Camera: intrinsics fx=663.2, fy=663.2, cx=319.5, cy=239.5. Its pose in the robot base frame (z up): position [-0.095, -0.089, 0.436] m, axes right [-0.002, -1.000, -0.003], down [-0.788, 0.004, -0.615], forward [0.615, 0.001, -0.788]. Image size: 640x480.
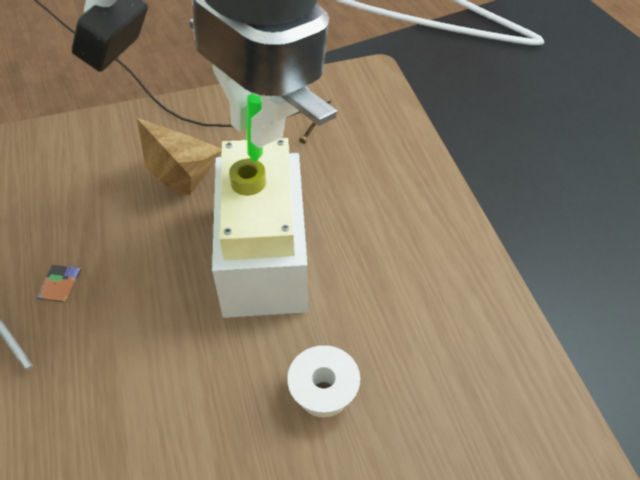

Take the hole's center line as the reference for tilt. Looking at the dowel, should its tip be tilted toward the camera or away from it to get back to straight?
away

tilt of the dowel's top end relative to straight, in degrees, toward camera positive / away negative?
-4°

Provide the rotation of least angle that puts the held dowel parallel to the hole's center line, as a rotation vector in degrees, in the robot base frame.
[-5, -5, 0]

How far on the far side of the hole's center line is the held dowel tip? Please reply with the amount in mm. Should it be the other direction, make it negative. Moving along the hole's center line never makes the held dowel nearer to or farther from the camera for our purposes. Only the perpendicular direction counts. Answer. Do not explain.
7

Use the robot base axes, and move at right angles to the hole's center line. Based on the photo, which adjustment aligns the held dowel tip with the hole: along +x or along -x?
-x

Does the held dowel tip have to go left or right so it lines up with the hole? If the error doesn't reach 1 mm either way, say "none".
Left

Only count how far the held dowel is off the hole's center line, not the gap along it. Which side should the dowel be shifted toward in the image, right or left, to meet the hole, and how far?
Left, 6 mm

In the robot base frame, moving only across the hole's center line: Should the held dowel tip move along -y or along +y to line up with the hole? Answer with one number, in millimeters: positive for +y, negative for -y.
5

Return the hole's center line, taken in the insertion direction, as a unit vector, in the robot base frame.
[0.00, 0.00, -1.00]

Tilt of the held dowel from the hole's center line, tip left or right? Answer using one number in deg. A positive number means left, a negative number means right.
6

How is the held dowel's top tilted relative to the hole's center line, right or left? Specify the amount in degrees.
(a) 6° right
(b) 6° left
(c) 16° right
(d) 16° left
a

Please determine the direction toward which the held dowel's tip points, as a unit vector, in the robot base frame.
[-0.08, 0.09, -0.99]

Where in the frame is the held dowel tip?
(254,160)

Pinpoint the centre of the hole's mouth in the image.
(247,170)

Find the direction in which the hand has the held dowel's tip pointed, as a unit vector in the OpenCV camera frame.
[-0.09, 0.68, 0.73]

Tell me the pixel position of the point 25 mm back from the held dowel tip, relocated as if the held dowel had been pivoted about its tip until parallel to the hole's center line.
(251,134)

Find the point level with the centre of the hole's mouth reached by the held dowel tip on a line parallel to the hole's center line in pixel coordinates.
(255,162)
